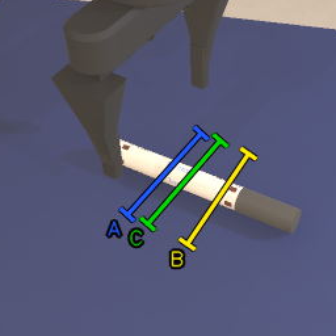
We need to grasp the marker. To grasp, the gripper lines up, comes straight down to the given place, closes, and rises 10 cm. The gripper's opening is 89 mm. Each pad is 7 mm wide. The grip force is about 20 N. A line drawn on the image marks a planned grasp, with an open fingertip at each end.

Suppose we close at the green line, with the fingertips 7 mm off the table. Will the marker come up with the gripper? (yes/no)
yes
